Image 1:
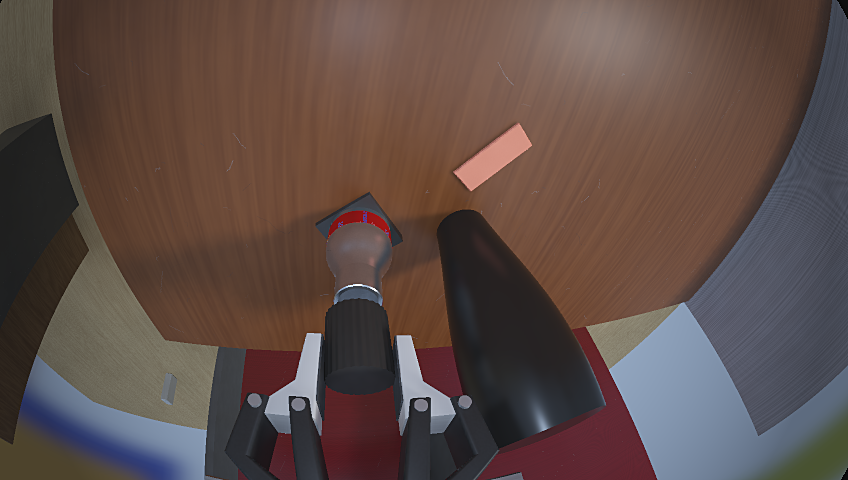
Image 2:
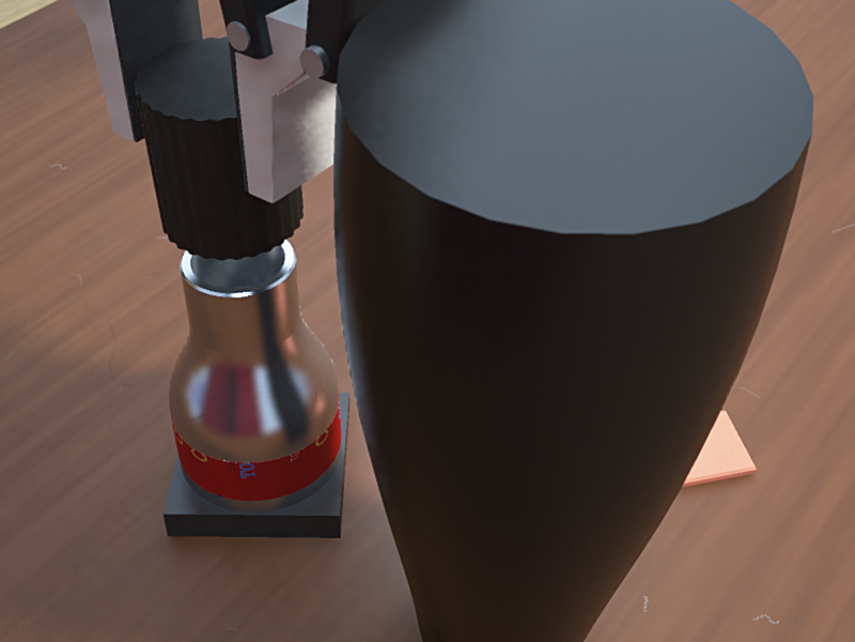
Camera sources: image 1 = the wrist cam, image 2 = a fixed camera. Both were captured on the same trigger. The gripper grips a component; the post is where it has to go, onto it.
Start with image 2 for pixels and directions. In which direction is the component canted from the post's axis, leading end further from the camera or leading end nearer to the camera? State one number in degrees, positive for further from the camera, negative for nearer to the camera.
4

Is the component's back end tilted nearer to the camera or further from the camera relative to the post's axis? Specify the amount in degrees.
Nearer, 4 deg

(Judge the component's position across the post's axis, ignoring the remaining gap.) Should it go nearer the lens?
Yes

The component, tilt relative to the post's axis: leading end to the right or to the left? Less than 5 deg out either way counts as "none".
none
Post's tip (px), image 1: [358, 302]
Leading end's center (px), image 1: [356, 318]
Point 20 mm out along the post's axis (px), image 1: [358, 337]
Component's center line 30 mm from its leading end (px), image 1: [360, 379]
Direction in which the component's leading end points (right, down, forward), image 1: [-0.17, -0.64, 0.75]
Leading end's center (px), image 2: [233, 214]
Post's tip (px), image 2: [238, 258]
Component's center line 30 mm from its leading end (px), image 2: [214, 82]
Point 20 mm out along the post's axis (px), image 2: [227, 175]
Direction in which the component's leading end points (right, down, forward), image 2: [-0.02, 0.72, 0.70]
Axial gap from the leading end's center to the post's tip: 10 mm
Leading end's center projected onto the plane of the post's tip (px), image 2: [238, 255]
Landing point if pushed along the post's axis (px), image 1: [356, 301]
